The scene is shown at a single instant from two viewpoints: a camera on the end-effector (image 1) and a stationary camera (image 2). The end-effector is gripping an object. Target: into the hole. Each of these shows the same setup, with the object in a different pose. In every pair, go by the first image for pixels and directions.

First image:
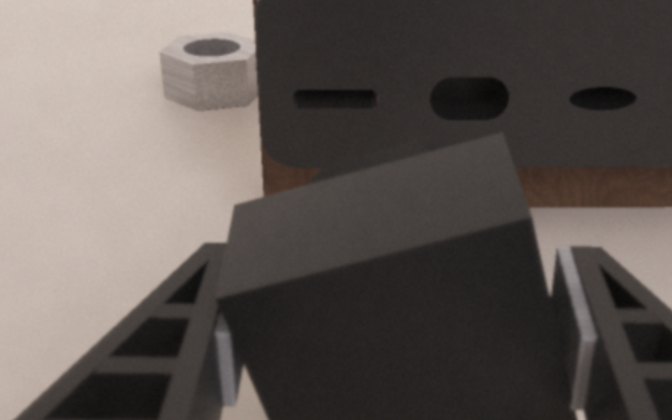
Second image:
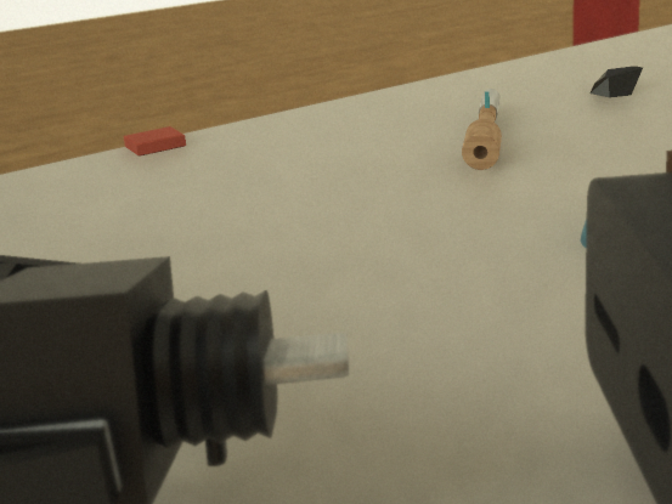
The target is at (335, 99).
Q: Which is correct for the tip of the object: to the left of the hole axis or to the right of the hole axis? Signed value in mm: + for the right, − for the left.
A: 11
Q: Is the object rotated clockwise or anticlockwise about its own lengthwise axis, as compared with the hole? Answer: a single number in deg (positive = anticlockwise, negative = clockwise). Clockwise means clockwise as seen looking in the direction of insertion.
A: 16
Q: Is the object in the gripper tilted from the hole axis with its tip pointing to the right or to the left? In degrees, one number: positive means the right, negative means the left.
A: 0
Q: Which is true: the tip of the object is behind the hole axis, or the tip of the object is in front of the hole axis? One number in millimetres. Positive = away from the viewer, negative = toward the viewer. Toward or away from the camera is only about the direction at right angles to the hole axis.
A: -4
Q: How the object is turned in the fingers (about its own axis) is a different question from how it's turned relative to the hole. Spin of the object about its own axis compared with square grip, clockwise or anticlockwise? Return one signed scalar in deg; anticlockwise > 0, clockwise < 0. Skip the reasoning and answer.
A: 16
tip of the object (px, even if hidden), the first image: (389, 177)
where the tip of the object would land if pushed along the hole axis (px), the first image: (380, 80)

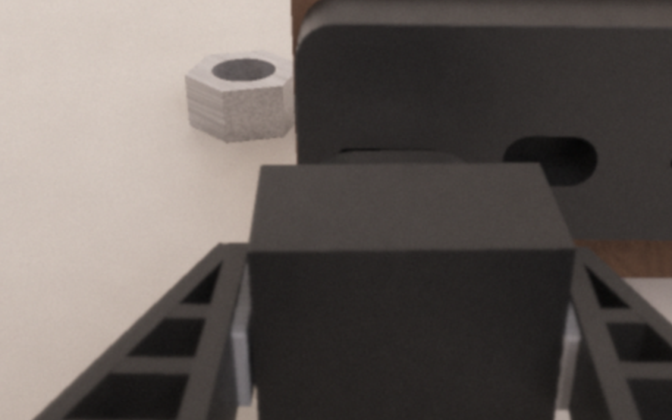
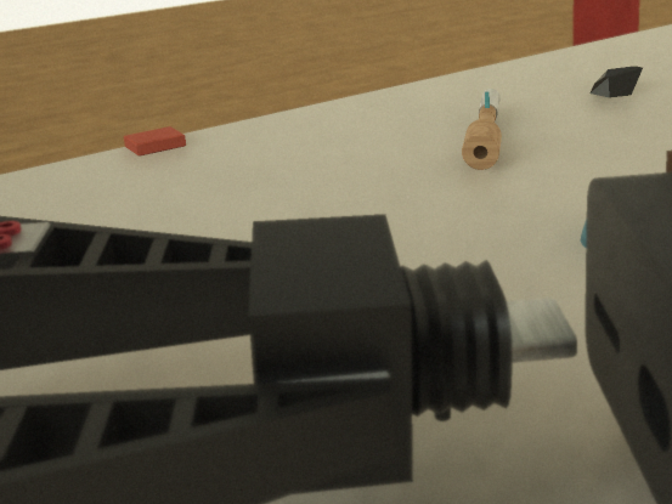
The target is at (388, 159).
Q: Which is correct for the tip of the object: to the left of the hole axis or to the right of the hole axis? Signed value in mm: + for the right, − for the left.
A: 0
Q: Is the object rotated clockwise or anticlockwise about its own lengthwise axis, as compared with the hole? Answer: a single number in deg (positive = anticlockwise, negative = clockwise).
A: 0
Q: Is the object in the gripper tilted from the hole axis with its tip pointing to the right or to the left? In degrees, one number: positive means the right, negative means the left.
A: -2
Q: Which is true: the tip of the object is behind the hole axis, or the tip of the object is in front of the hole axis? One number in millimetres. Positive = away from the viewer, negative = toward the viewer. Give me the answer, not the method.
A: 0
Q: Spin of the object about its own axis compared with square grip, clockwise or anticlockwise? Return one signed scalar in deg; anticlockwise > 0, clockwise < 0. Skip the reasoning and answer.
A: 0
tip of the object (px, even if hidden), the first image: (388, 180)
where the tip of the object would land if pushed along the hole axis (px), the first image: (388, 159)
